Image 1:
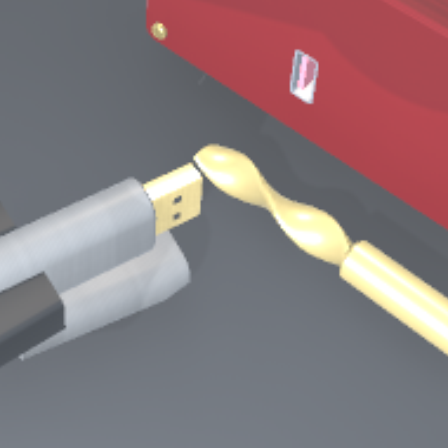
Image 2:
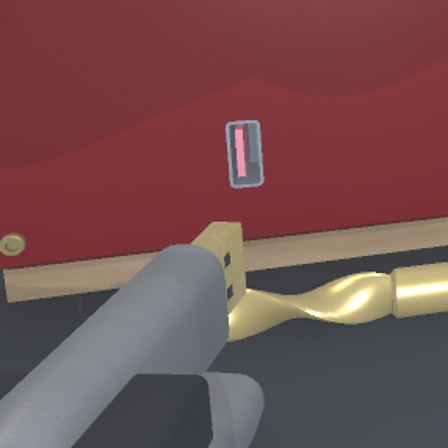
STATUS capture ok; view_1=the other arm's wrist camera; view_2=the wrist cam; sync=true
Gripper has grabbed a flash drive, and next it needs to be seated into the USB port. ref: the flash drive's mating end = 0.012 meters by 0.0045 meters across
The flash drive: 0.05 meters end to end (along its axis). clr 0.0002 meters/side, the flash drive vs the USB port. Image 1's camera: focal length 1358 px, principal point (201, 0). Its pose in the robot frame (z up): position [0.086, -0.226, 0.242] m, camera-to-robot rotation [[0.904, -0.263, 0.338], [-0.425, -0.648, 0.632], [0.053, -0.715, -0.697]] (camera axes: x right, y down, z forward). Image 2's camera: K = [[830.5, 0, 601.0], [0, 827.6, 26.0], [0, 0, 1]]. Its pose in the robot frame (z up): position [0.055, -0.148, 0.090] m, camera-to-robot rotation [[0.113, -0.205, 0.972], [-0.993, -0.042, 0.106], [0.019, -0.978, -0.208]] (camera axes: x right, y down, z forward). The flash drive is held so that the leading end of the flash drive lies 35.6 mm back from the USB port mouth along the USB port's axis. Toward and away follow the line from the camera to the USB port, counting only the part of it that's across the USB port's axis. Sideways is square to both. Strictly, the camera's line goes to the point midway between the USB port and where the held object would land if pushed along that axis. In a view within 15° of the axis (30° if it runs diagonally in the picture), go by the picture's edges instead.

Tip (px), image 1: (196, 188)
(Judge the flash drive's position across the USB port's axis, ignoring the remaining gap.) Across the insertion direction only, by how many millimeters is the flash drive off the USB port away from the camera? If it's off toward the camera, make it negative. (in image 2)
+3.7 mm
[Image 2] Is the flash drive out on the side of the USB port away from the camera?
Yes
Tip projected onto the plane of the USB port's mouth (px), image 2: (247, 172)
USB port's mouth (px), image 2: (245, 154)
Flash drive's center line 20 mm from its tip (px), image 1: (107, 230)
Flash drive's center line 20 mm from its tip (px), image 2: (163, 331)
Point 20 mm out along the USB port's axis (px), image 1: (245, 131)
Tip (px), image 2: (230, 257)
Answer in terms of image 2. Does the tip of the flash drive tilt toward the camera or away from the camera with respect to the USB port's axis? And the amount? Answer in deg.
5° toward
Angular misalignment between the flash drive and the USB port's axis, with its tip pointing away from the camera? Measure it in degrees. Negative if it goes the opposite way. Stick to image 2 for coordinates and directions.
-5
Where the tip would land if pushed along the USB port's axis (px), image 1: (302, 90)
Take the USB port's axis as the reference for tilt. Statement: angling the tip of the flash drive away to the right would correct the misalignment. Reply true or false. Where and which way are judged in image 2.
false
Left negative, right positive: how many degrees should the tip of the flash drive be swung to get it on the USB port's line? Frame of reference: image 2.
-18°
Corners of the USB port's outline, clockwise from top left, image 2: (228, 124), (256, 122), (260, 182), (233, 185)
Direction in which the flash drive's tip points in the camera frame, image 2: [0.00, -0.22, 0.98]
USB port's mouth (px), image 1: (303, 77)
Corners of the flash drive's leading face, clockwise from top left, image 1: (191, 161), (203, 177), (200, 214), (188, 199)
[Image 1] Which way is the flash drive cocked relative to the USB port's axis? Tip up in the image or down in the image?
Down
